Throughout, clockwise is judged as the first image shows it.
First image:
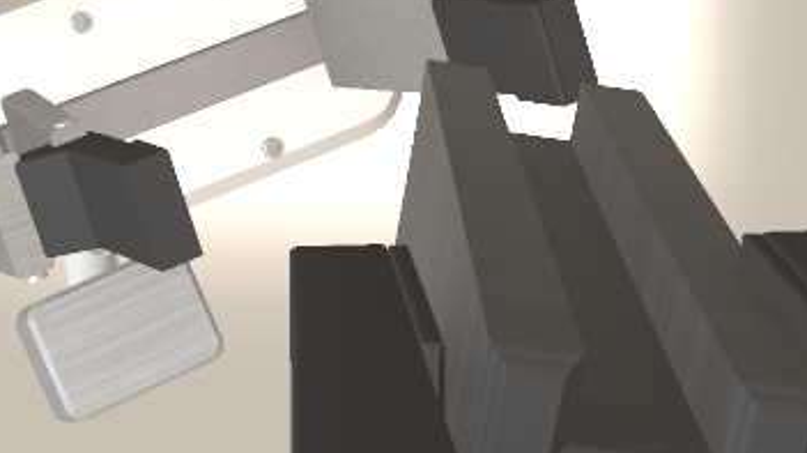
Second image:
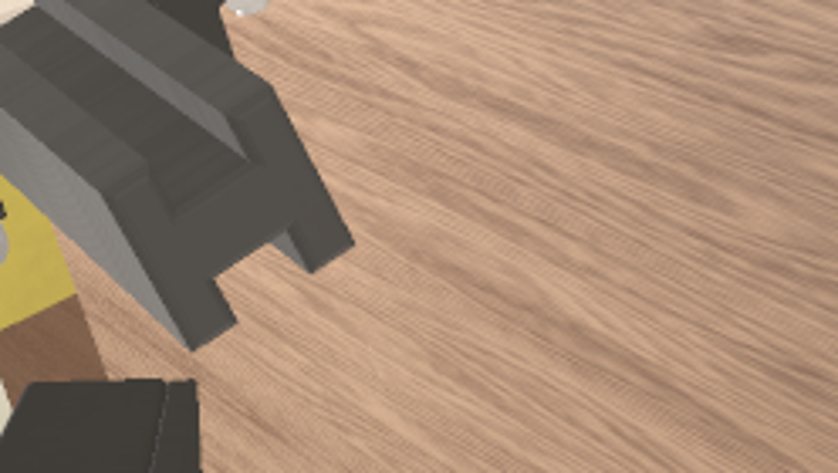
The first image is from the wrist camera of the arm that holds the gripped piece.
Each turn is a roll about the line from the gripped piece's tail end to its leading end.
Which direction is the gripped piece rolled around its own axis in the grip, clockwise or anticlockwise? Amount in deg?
clockwise, 9°

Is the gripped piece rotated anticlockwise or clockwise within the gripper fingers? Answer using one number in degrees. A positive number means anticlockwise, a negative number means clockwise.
-9
